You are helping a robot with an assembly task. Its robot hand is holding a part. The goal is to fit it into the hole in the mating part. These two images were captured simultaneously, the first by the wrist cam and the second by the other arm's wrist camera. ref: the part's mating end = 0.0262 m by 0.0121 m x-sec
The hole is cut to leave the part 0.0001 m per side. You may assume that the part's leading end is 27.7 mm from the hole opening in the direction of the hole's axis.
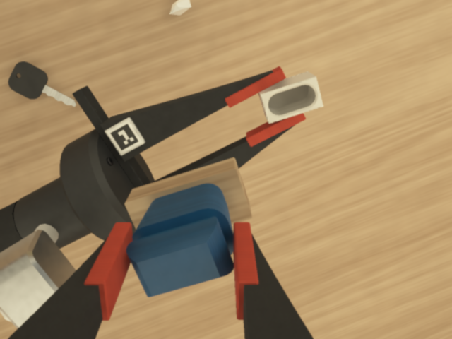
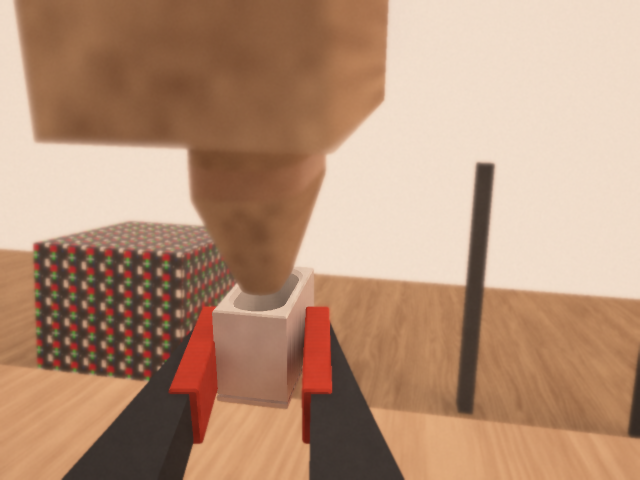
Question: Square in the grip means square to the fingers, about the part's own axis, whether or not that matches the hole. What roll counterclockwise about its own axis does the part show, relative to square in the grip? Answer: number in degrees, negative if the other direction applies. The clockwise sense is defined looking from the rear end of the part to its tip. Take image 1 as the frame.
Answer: 18

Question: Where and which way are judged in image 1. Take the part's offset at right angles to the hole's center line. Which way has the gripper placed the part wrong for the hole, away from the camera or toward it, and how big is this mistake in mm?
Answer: Away from the camera, 23.7 mm.

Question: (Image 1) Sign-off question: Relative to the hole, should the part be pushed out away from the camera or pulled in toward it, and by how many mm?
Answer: In toward the camera, 23.7 mm

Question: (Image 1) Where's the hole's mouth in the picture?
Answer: (292, 100)

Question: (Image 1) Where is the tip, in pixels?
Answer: (194, 180)

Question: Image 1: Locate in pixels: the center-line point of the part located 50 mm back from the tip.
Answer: (186, 227)

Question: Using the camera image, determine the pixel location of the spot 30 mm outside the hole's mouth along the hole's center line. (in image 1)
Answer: (302, 112)

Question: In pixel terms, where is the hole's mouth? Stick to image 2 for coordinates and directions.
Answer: (267, 286)

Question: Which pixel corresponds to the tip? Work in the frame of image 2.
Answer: (267, 278)

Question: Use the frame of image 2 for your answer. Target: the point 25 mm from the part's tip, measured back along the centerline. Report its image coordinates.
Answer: (263, 72)

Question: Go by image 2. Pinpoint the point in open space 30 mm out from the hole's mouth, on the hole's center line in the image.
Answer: (265, 165)

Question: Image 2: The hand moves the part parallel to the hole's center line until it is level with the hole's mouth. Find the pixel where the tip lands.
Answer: (271, 460)

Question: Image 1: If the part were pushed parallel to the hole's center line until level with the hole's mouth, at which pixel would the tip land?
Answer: (197, 162)
